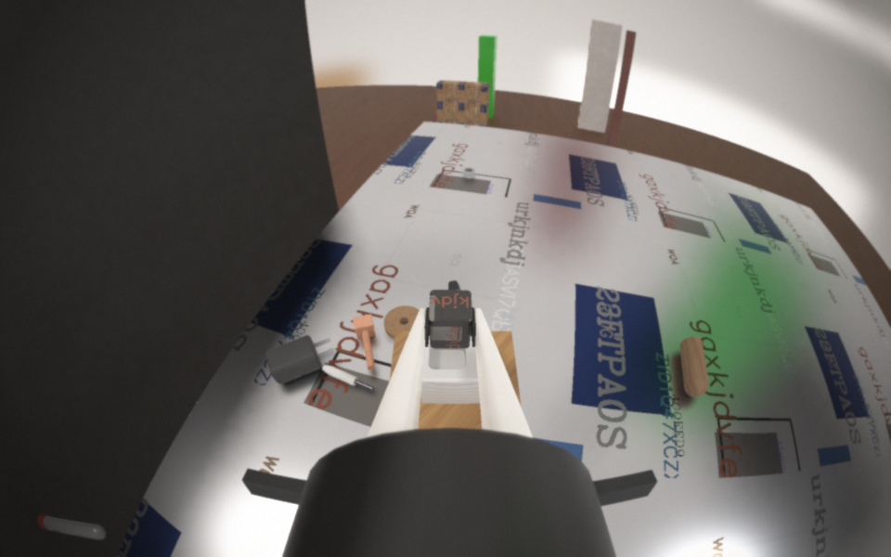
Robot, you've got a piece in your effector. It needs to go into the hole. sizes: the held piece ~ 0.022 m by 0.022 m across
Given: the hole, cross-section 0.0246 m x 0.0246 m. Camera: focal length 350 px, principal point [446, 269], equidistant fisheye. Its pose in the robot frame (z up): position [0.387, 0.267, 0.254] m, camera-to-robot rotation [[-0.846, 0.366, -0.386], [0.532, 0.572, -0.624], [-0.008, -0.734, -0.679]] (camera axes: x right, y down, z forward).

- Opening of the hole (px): [447, 353]
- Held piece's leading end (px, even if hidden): [449, 333]
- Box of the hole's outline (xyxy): [428, 338, 466, 369]
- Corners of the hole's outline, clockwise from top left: [429, 338], [465, 338], [466, 369], [428, 369]
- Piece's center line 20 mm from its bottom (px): [450, 310]
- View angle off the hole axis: 33°
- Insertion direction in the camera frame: [0.01, 0.73, 0.68]
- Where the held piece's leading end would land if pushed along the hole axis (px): [449, 367]
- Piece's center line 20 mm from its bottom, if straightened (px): [449, 310]
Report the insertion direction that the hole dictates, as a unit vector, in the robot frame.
[0.00, 0.00, -1.00]
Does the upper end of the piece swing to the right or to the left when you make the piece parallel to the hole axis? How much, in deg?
Left, 1°
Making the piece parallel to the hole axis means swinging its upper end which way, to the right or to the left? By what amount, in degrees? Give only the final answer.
Left, 1°
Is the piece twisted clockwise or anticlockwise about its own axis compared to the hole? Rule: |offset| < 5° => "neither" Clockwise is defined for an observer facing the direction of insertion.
neither
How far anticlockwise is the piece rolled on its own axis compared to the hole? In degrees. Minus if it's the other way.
0
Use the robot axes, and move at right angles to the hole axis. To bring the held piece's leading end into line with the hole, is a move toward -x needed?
Yes
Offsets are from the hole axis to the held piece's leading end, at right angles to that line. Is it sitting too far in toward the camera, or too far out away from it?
Too far in toward the camera
